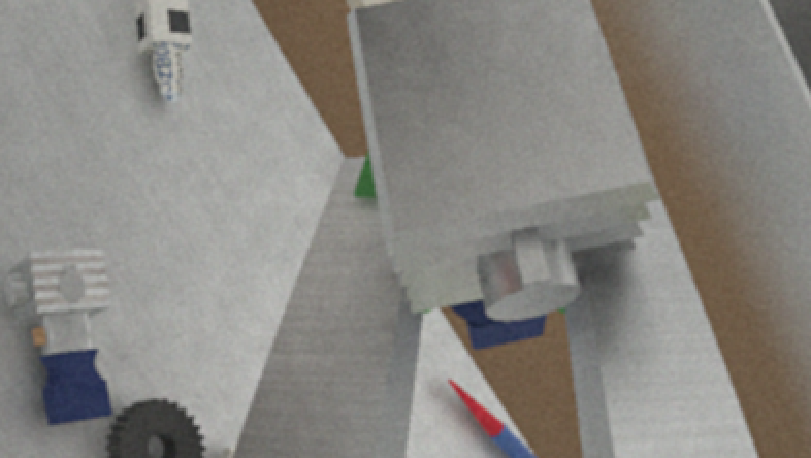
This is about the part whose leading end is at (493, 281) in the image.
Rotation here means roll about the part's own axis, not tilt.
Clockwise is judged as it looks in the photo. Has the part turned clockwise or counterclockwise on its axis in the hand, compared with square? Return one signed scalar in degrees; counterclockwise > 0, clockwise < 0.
13
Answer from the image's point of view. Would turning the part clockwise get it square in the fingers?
Yes
